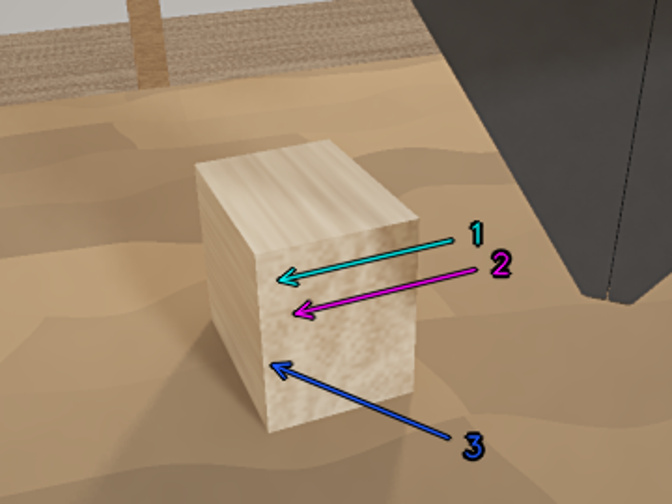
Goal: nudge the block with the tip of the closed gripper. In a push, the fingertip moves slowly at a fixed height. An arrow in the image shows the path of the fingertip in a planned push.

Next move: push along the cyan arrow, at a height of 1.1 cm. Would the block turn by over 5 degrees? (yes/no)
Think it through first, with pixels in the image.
The push goes from [451, 240] to [280, 280].
In the image, it goes mostly left.
The center of mass is at [301, 275]. Projected to the push's height, it's at [302, 315].
The push's line passes above the center of mass.
Pushing left, above the center of mass, turns it counterclockwise.
Answer: yes
